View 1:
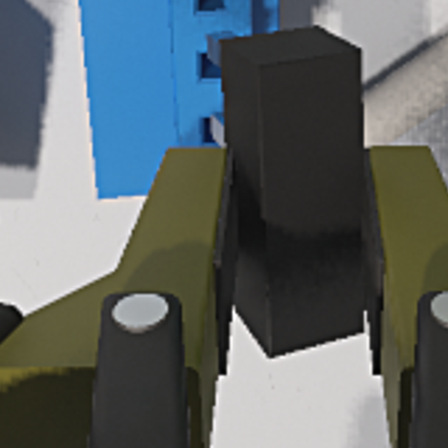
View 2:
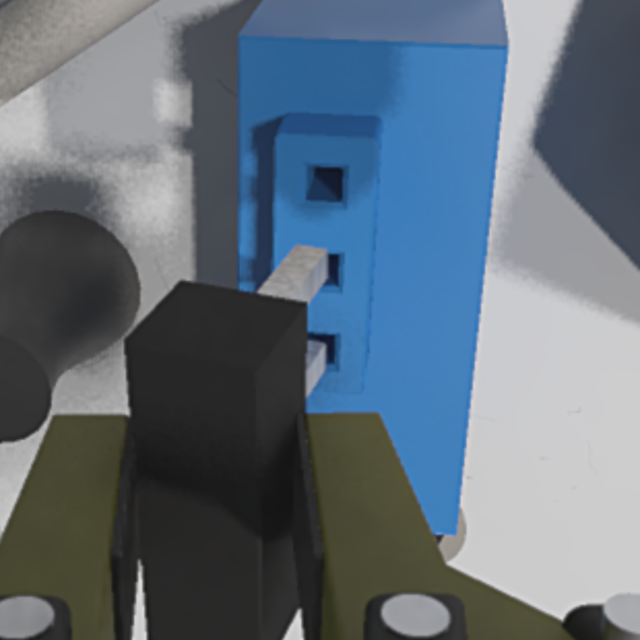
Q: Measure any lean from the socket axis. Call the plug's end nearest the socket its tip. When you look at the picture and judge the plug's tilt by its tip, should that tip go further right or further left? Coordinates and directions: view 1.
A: The tip should go further right.
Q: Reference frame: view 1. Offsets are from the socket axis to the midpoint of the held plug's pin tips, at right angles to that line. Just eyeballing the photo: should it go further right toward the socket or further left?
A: It should go further right.
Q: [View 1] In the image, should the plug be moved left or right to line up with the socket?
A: Right
